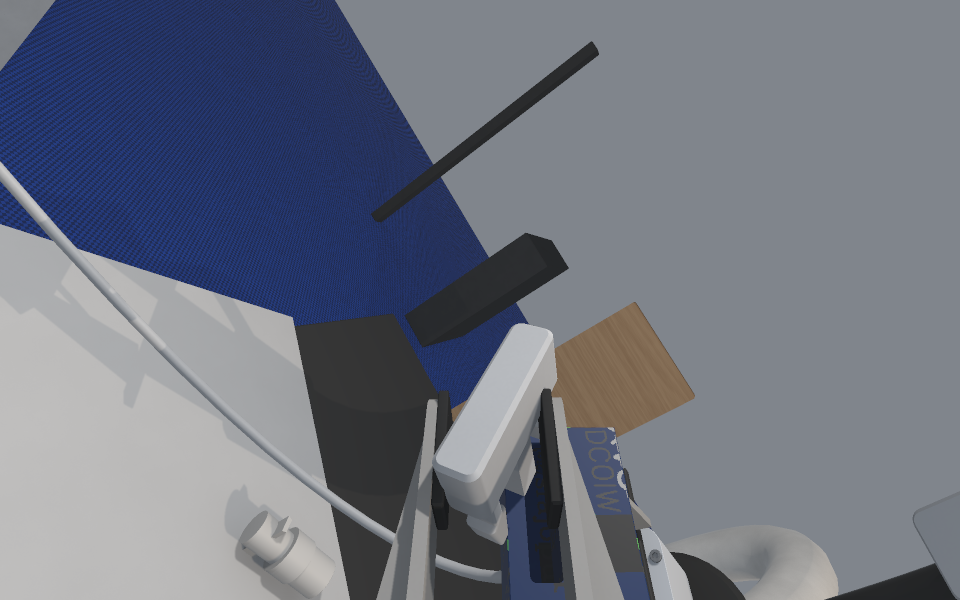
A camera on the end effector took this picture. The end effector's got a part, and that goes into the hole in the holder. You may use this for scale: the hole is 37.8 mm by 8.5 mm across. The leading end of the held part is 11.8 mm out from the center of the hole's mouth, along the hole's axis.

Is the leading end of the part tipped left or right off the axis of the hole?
Right

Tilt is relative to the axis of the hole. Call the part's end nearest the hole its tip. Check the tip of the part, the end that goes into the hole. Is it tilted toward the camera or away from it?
Toward the camera

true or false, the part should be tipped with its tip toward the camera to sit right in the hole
false

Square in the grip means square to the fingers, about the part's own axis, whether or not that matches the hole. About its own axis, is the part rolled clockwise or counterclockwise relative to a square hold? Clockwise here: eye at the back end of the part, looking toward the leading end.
Clockwise

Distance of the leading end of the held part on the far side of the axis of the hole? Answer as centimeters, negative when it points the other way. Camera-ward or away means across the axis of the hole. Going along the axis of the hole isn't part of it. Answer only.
0.06

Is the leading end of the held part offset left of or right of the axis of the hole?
Left

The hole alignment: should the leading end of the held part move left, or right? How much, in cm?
0.72 cm right

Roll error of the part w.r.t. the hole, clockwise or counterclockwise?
Clockwise
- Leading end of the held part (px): (517, 479)
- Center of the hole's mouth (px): (540, 506)
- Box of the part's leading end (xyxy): [474, 423, 554, 545]
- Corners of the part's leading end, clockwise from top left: (529, 423), (554, 431), (502, 545), (474, 533)
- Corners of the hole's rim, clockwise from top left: (520, 442), (549, 442), (565, 582), (530, 583)
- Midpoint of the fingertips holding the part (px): (494, 404)
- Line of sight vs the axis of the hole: 23°
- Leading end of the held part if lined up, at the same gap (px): (544, 487)
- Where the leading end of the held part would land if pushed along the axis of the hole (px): (514, 498)
